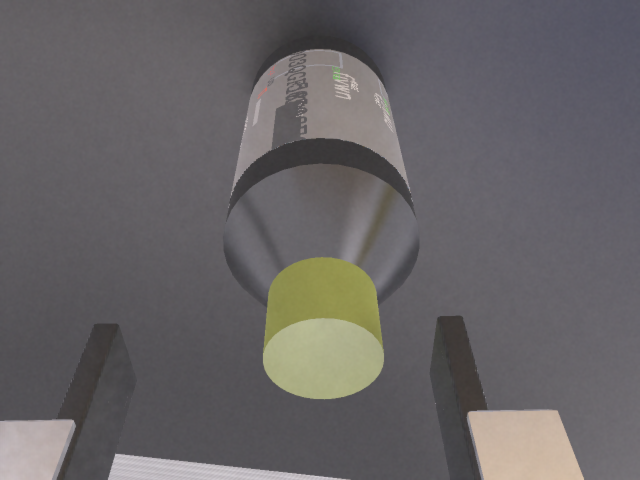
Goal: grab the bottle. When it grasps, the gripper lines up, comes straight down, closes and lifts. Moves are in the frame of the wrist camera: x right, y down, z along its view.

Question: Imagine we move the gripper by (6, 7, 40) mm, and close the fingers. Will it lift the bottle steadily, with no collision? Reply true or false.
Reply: false

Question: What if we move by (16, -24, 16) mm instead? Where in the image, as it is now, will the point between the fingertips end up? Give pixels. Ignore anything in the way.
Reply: (350, 241)

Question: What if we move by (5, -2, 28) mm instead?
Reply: (308, 320)

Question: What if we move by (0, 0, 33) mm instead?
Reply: (288, 327)

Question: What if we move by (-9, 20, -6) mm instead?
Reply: (236, 450)

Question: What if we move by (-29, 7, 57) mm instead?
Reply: (198, 339)

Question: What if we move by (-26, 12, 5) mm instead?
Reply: (168, 396)

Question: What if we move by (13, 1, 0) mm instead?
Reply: (342, 352)

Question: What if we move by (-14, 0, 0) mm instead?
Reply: (216, 349)
